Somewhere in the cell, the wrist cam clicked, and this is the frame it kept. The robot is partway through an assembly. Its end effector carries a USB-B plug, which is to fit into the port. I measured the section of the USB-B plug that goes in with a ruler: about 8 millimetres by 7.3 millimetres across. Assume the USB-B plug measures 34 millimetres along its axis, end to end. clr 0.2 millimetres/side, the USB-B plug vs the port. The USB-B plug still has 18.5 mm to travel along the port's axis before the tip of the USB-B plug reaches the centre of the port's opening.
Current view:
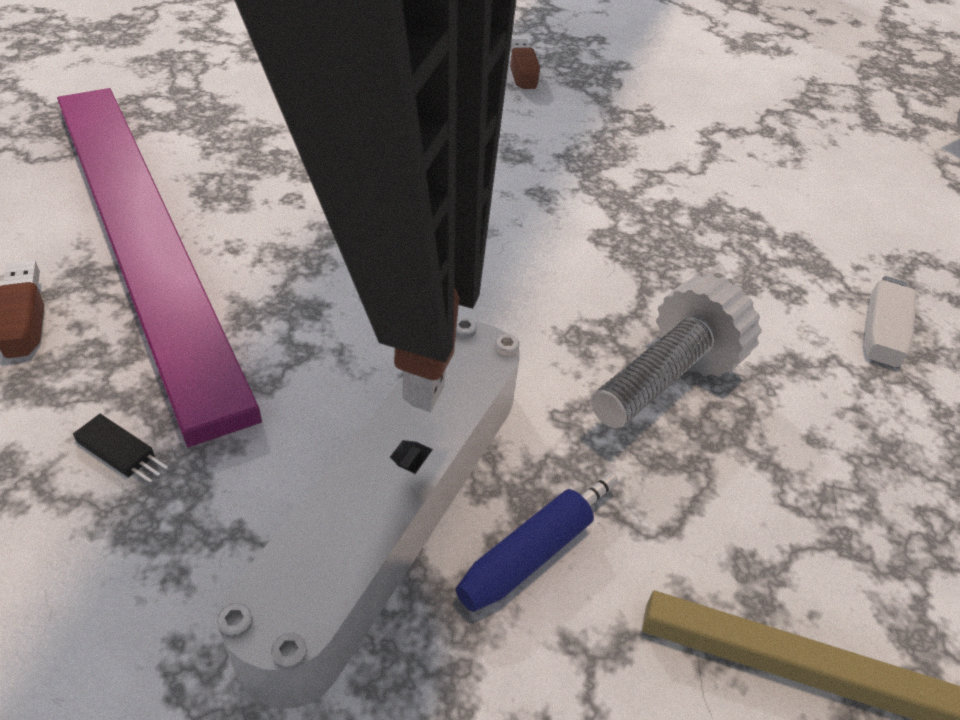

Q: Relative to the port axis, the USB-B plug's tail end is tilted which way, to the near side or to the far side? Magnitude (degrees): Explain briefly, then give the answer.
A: Tip at [422, 395]
10 mm back along its center line: [424, 365]
If it were straight, that would be at [423, 364]
The difference has a component of 0.9 px to the near side
At about 3.37 px/mm, that's 0.9 / 3.37 = 0.3 mm
Its tail end leans asin(0.3 / 10) = 2° that way, so its tip points to the far side
Final answer: Near side, 2°
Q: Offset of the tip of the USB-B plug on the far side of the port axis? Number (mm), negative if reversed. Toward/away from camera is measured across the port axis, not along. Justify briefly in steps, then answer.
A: Tip at [422, 395], port at [410, 455]
Gap along the axis ≈ 18.5 mm
Pushed straight in, it lands at [420, 446]
Its miss has a component of 8.8 px to the far side
Scale that way ≈ 3.34 px/mm
Offset = 8.8 / 3.34 = 2.6 mm
Final answer: 2.6
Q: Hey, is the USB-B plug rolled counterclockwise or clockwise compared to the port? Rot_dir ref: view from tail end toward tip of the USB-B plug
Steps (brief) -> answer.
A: Across its tip, its midline runs from [407, 390] to [437, 400]
Matched to the port, that would run from [408, 388] to [436, 401]
So it's rolled about 7° counterclockwise
Final answer: Counterclockwise
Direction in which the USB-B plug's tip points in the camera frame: [-0.09, 0.67, 0.73]
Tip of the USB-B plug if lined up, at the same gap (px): [410, 404]
